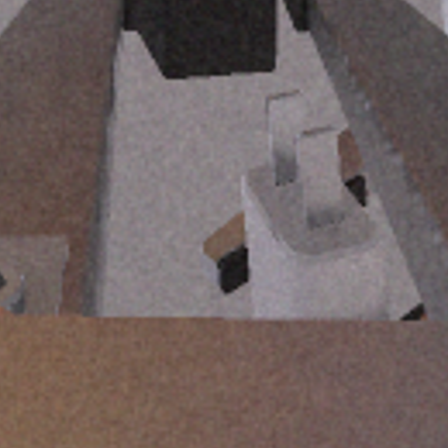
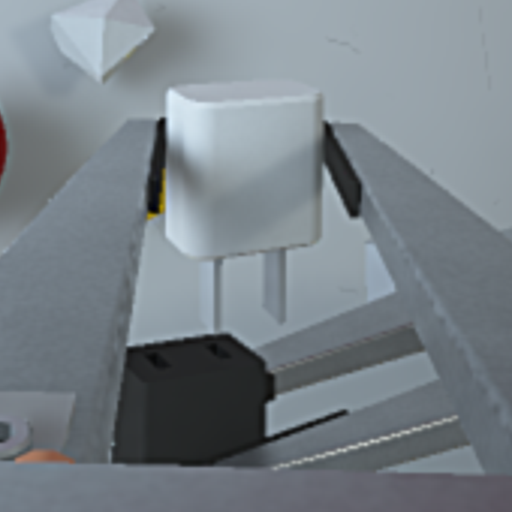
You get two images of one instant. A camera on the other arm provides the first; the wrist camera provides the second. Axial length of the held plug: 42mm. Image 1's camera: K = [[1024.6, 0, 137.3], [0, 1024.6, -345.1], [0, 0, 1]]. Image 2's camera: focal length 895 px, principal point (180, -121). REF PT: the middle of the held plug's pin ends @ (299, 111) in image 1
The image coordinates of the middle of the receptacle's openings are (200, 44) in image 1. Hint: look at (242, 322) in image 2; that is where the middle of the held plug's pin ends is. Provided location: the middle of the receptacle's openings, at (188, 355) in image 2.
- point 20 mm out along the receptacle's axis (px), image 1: (199, 168)
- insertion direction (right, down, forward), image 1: [0.01, -1.00, 0.01]
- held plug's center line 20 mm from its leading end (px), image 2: (244, 210)
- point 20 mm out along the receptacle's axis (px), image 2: (189, 247)
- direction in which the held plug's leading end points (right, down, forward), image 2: [-0.01, 1.00, -0.02]
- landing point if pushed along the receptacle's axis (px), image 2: (242, 383)
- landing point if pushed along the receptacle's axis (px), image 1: (299, 46)

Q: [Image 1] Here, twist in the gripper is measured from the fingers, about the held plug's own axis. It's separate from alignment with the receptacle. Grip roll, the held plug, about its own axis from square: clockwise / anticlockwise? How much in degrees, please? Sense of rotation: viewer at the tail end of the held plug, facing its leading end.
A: 22° anticlockwise

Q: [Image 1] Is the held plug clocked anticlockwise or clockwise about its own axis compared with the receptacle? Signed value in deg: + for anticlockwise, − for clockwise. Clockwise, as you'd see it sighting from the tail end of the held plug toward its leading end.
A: -2

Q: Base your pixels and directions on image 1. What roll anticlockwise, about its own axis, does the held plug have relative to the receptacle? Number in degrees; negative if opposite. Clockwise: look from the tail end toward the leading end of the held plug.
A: -2

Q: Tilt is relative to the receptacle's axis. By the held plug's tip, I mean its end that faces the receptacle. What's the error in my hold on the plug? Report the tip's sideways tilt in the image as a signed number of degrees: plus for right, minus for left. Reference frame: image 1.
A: -5°

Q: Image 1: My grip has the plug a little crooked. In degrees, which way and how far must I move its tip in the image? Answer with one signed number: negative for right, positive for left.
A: -5°

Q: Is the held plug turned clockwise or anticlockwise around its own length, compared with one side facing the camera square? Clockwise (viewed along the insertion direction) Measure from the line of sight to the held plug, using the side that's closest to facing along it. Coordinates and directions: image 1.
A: clockwise

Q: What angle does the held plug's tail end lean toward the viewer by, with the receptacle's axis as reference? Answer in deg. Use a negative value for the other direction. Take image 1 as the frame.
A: -4

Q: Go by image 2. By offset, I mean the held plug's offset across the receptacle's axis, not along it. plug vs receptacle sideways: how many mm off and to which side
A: 10.1 mm, right

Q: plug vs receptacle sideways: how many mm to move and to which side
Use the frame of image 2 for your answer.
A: 10.1 mm, left
